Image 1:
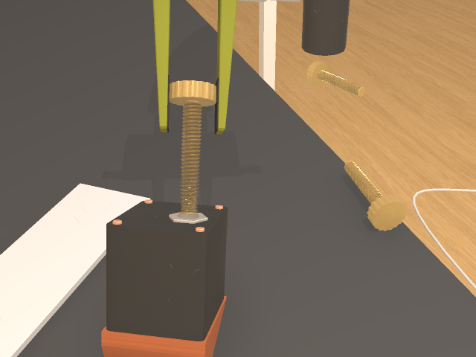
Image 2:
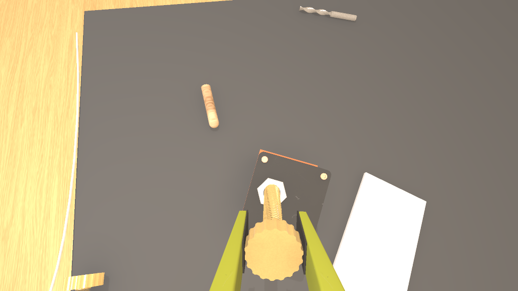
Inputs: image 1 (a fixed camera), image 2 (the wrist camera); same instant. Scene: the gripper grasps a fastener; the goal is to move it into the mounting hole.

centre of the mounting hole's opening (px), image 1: (188, 215)
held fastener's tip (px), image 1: (188, 214)
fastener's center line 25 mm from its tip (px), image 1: (190, 172)
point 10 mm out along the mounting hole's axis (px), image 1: (188, 199)
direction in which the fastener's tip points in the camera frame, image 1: [-0.03, 1.00, -0.07]
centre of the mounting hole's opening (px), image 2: (271, 193)
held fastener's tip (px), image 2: (271, 190)
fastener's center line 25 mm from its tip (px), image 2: (272, 205)
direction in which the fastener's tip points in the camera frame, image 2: [0.04, -0.23, 0.97]
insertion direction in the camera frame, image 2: [0.02, 0.02, 1.00]
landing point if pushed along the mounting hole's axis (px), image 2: (271, 190)
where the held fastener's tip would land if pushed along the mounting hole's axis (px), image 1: (188, 216)
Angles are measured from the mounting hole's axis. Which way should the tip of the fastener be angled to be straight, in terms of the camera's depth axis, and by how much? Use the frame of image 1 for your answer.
Away from the camera, 14°
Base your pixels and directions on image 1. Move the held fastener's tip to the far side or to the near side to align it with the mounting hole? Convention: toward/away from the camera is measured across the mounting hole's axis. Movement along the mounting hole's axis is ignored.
far side
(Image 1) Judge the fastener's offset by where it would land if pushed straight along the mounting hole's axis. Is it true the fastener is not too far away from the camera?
Yes
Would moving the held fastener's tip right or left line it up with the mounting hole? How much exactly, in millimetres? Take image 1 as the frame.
0.1 mm left
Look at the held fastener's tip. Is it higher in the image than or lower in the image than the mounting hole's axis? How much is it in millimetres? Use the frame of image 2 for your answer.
1.9 mm higher
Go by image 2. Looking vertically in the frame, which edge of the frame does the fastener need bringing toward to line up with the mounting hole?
The bottom edge
